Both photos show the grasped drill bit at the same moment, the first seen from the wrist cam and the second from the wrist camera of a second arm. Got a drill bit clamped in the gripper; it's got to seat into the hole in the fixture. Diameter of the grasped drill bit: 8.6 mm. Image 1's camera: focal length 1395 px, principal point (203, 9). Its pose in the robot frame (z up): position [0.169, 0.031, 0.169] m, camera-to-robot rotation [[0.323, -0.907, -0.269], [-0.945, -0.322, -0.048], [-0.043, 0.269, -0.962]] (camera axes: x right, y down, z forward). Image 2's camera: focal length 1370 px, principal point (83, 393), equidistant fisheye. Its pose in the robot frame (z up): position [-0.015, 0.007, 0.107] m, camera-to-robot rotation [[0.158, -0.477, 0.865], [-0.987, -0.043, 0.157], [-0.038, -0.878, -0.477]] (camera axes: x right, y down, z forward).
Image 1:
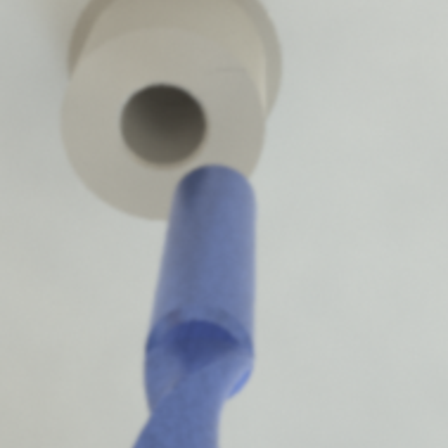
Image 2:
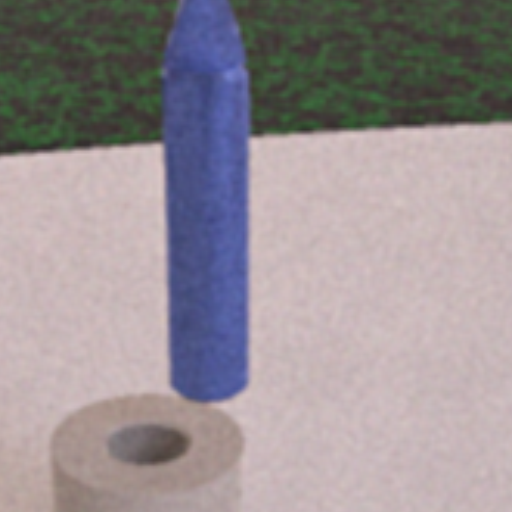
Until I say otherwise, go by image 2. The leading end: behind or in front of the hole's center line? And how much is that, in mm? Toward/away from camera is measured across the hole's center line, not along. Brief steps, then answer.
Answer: Image 2: leading end at (209, 388), hole at (147, 441)
Image 1: leading end at (214, 201), hole at (162, 126)
Let g be the gap along the axis, d the offset away from image 2's camera, and s the offset to the right in image 2
s ≈ 6.8 mm
In image 2 it looks 5.4 mm out along the axis: 0.86 g + 0.51 d - 0.01 s = 5.4
In image 1 it looks 6.5 mm out along the axis: 0.36 g - 0.93 d + 0.03 s = 6.5
Solving: g = 8.4 mm, d = -3.5 mm
So: in front, 3.5 mm
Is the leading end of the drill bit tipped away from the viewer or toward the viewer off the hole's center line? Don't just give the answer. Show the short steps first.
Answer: Leading end at (209, 388)
30 mm back along its center line: (205, 113)
If it were straight, that would be at (209, 117)
The difference has a component of 4.6 px away from the viewer
At about 2.99 px/mm, that's 4.6 / 2.99 = 1.5 mm
Its rear end leans asin(1.5 / 30) = 3° that way, so its leading end points toward the viewer
So: toward
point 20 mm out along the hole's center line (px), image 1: (147, 201)
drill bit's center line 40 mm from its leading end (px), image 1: (195, 392)
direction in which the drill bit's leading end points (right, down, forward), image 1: [0.04, -0.22, 0.97]
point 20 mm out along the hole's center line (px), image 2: (144, 277)
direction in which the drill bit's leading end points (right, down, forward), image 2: [0.05, 0.90, 0.43]
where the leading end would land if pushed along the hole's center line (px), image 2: (208, 456)
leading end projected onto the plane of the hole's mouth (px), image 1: (217, 170)
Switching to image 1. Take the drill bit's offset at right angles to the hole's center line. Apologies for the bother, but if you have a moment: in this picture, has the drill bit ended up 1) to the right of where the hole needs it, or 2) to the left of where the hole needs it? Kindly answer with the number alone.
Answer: 1
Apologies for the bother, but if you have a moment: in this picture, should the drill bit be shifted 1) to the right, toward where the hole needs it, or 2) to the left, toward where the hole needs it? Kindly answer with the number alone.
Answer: 2
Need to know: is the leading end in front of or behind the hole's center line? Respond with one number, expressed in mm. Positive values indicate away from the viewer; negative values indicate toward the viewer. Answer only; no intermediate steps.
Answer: +4.1
